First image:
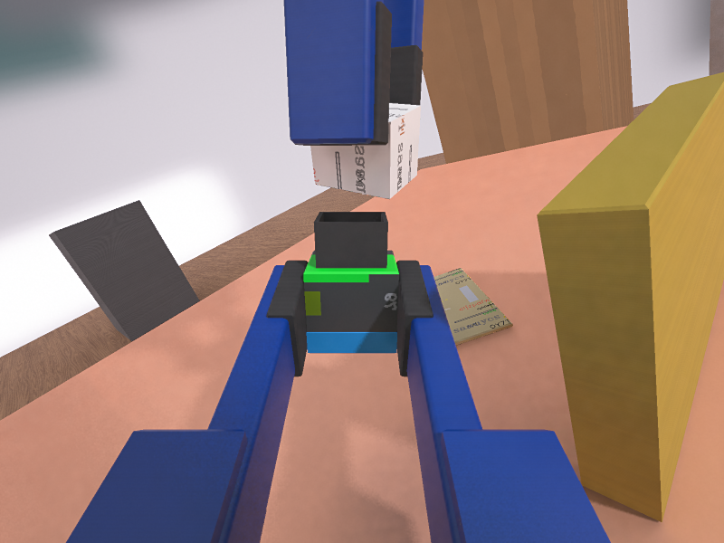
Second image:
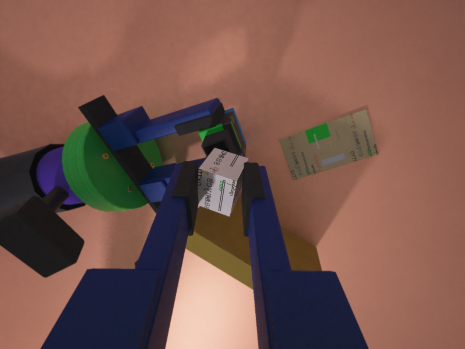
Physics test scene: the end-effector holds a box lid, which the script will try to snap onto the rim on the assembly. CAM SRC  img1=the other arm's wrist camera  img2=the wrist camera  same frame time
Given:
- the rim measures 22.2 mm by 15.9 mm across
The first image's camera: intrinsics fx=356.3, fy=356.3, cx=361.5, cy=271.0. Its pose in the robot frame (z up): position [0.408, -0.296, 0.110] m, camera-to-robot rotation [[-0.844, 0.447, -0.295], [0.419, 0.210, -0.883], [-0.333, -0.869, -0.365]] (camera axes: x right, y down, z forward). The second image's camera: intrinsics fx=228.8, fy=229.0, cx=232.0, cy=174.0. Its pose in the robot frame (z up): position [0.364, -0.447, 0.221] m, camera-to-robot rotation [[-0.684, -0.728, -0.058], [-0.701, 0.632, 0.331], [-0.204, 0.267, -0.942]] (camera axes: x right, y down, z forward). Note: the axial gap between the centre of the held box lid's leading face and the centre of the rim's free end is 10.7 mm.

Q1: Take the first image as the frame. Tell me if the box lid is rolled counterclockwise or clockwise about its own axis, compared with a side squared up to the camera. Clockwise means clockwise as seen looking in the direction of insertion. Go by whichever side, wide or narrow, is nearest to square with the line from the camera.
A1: Clockwise
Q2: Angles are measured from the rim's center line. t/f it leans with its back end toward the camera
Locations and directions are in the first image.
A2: true
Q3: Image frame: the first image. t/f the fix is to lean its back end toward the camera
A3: false
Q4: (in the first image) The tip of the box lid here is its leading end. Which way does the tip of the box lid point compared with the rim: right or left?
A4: Right
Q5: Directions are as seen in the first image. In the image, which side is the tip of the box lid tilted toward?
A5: Right
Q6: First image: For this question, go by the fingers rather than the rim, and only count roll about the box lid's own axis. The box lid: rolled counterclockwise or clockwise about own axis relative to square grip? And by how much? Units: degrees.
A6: Clockwise, 7°
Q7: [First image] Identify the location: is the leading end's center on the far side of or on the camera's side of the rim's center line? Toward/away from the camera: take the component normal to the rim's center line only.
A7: Far side
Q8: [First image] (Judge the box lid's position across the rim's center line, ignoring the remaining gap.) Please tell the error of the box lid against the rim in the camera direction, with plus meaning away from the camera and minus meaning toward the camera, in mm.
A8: +4.6 mm
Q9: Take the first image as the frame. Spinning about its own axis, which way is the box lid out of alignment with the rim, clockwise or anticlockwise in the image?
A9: It's out clockwise.
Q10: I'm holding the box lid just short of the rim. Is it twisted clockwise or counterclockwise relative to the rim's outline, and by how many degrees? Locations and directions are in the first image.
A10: Clockwise, 30 degrees.
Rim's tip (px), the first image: (351,216)
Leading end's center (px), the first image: (366,180)
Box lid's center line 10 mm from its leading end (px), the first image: (365,148)
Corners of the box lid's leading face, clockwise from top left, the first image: (315,184), (347,164), (416,176), (389,200)
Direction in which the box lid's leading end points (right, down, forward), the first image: [0.04, 0.81, 0.59]
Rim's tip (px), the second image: (220,157)
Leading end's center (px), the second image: (228,170)
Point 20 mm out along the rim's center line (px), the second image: (216,175)
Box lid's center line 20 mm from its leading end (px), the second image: (215,192)
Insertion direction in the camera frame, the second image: [0.06, -0.55, 0.83]
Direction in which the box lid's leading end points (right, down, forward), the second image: [0.32, -0.57, 0.75]
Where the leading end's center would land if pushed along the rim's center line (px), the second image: (229,161)
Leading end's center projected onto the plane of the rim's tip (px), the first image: (366,213)
